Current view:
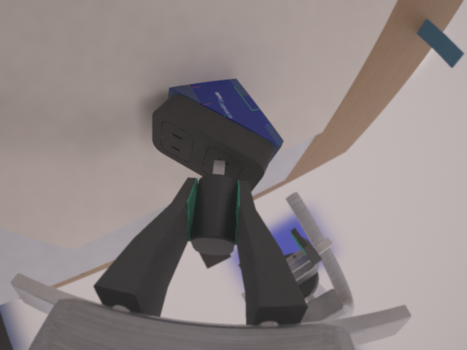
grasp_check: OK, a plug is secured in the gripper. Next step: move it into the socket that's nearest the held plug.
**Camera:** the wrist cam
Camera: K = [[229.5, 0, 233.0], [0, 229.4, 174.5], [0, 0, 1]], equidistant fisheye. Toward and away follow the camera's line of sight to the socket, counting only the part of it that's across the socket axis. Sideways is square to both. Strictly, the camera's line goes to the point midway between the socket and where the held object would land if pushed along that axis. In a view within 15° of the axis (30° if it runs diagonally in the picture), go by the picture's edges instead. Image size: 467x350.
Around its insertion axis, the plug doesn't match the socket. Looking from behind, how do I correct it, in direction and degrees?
Clockwise by 14°

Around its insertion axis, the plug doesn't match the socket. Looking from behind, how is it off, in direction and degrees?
Counter-clockwise by 14°

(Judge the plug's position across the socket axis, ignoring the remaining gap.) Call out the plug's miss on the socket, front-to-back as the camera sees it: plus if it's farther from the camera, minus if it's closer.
-5.1 mm

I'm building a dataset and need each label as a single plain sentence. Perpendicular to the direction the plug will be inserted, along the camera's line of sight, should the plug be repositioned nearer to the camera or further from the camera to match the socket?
It should be repositioned further from the camera.

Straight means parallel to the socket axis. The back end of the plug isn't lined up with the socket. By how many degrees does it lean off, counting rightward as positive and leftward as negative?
+21°

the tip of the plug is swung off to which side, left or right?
left
